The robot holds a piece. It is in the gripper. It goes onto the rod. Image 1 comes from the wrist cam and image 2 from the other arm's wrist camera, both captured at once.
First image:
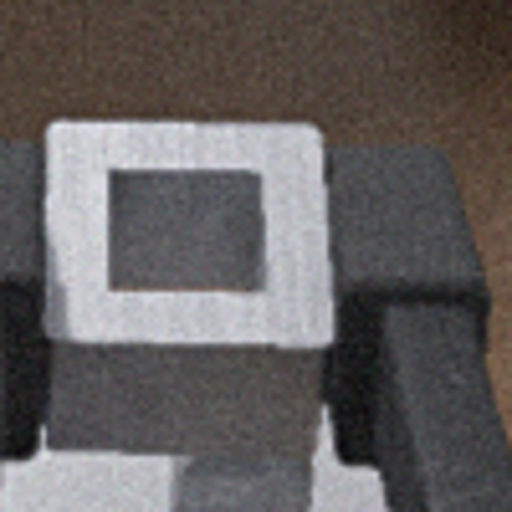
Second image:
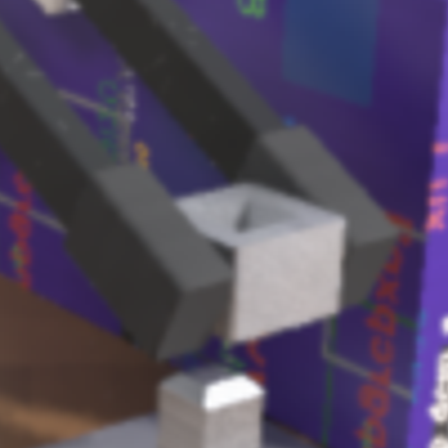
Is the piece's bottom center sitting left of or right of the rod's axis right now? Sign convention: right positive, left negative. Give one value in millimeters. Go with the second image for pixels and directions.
3
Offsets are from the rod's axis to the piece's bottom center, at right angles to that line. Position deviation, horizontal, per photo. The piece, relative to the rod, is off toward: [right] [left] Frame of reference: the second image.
Right
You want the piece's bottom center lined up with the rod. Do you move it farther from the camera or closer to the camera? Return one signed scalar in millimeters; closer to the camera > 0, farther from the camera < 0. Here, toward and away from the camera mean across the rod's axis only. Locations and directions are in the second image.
4
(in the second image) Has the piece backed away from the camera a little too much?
Yes
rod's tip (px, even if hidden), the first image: (245,407)
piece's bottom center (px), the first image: (178,346)
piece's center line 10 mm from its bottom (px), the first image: (184,257)
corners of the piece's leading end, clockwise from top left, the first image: (47,239), (305,244), (318,461), (42,455)
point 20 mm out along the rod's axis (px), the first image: (261,232)
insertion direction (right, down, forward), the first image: [0.01, 0.70, 0.71]
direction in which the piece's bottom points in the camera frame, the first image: [0.00, 0.70, 0.71]
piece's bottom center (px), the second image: (240,307)
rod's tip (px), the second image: (211,375)
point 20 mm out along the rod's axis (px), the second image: (217,232)
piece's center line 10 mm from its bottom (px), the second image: (243,235)
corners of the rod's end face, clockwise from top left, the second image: (179,373), (214,363), (242,377), (208,387)
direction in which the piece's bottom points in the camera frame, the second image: [0.01, 0.89, 0.46]
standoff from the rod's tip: 8 mm
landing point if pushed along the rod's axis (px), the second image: (237,364)
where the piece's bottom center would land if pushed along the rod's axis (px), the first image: (174,415)
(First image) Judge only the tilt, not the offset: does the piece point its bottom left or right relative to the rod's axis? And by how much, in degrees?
left, 0.3 degrees
